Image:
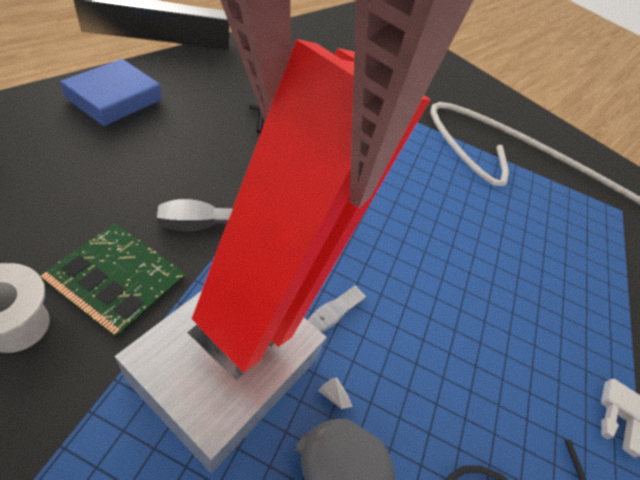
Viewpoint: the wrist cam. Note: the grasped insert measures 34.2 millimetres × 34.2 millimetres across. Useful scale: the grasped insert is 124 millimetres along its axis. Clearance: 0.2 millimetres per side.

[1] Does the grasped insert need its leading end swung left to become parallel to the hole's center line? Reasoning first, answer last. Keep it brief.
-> Leading end at x=243, y=328
50 mm back along its center line: x=282, y=248
If it were straight, that would be at x=251, y=268
The difference has a component of 30.1 px right
At about 2.59 px/mm, that's 30.1 / 2.59 = 11.6 mm
Its upper end leans asin(11.6 / 50) = 13° that way, so its leading end points left
=> No

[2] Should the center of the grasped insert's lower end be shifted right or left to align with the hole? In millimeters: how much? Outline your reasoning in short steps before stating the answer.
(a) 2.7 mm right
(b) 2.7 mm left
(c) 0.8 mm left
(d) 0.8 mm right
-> Leading end at x=243, y=328, hole at x=237, y=332
Gap along the axis ≈ 16.3 mm
Pushed straight in, it lands at x=242, y=343
Its miss has a component of 5.6 px right
Scale that way ≈ 2.04 px/mm
Offset = 5.6 / 2.04 = 2.7 mm
=> b

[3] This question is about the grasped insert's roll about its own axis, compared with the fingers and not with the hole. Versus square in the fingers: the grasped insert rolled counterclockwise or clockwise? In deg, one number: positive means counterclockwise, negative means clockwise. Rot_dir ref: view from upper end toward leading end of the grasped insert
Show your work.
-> Across its leading end, its midline runs from x=219, y=304 to x=269, y=353
Square in the fingers, that would run from x=219, y=304 to x=269, y=353
So it's rolled about 0°
=> 0

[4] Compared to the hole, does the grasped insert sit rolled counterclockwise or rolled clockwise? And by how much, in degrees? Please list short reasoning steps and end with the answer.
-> Across its leading end, its midline runs from x=219, y=304 to x=269, y=353
Matched to the hole, that would run from x=218, y=305 to x=270, y=353
So it's rolled about 2° clockwise
=> 2 deg clockwise

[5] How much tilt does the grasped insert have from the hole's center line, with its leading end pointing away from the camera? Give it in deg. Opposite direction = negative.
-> -16

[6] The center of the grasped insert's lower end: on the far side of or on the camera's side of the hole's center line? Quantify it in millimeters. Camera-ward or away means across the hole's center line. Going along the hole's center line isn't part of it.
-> 5.7 mm to the camera's side

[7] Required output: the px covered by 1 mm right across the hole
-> 2.0

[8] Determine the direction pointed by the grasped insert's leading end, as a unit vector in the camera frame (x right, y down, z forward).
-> [-0.40, 0.75, 0.52]
